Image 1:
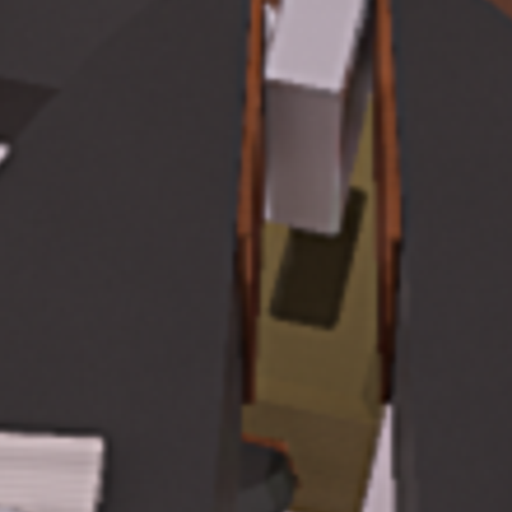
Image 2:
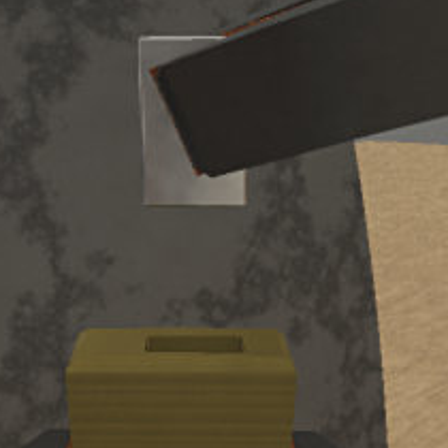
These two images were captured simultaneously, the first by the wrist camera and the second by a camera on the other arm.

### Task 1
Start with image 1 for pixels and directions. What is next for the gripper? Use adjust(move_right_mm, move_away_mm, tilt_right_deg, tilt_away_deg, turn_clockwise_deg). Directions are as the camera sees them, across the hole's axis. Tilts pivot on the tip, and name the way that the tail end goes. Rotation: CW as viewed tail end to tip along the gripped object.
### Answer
adjust(-0.1, 0.0, 0, 0, 0)

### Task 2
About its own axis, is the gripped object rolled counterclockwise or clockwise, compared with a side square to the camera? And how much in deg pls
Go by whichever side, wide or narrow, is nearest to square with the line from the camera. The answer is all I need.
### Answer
11° clockwise

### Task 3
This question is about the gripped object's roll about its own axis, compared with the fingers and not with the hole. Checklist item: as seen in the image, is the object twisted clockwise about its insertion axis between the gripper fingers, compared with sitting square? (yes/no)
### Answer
Yes

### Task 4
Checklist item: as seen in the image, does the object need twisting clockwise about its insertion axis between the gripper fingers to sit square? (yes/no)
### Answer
No

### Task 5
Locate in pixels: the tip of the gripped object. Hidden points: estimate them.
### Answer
(320,152)

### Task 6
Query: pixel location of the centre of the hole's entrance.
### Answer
(318,252)

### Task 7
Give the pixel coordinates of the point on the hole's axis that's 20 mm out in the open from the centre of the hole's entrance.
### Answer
(319,171)

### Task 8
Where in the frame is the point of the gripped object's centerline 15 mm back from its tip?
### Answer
(321,73)

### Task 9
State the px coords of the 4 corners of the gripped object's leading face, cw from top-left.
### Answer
(307,76), (367,87), (333,232), (270,219)

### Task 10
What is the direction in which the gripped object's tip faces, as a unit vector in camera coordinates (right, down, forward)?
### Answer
[0.09, 0.58, 0.81]

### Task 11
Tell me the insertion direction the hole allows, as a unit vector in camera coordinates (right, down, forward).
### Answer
[0.10, 0.58, 0.81]

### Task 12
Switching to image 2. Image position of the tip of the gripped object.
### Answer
(194,203)

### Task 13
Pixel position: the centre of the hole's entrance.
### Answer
(194,344)

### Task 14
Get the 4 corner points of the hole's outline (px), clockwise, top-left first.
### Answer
(146,336), (242,336), (245,352), (144,352)

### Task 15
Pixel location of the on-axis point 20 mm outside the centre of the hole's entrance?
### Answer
(194,228)

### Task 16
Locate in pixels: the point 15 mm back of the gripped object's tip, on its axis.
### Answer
(193,110)

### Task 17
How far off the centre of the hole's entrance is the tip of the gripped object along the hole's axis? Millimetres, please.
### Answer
24 mm

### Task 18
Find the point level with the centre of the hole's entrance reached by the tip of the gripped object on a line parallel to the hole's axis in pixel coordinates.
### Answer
(194,343)

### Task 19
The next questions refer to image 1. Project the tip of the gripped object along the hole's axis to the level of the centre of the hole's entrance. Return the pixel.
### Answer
(319,252)
